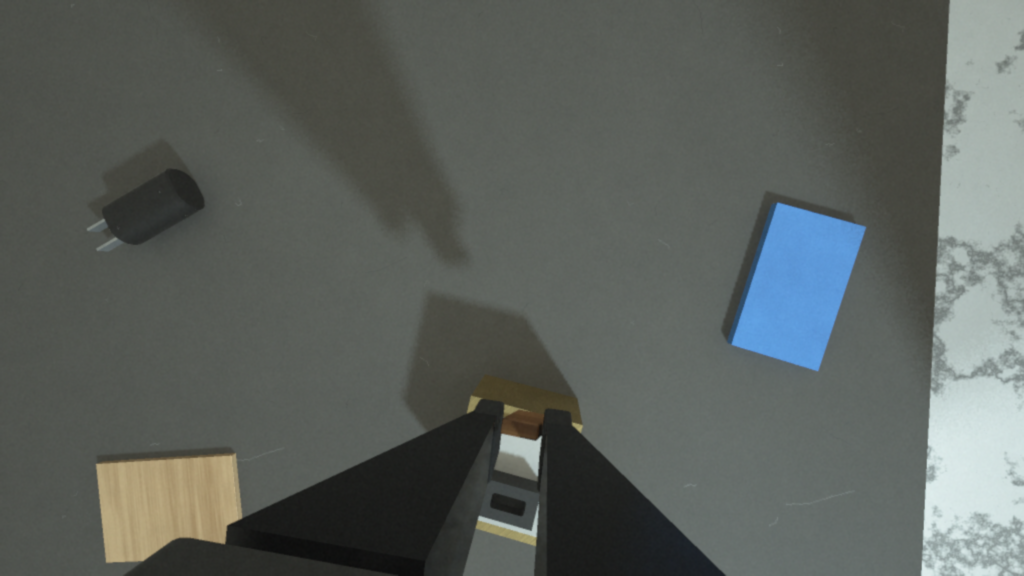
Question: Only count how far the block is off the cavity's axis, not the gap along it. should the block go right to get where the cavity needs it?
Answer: no
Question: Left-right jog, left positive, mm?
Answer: 4.5 mm
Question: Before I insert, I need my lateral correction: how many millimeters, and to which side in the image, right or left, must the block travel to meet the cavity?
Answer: 4.5 mm, left
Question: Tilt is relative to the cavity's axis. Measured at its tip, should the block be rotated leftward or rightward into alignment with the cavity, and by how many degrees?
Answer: Leftward, 11°
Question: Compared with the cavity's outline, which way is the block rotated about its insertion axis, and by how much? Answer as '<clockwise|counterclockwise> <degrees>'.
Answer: counterclockwise 7
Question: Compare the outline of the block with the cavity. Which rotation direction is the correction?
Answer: Clockwise
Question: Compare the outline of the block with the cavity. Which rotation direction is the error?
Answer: Counterclockwise
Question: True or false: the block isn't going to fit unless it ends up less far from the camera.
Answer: False
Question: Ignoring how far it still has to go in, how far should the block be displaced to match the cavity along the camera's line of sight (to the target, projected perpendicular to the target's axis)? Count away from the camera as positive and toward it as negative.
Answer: +39.7 mm
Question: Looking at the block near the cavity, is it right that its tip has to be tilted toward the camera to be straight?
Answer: Yes
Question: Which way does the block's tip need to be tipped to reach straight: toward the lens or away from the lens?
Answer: Toward the lens, by 9°.
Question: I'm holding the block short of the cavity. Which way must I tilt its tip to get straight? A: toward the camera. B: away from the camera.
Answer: A
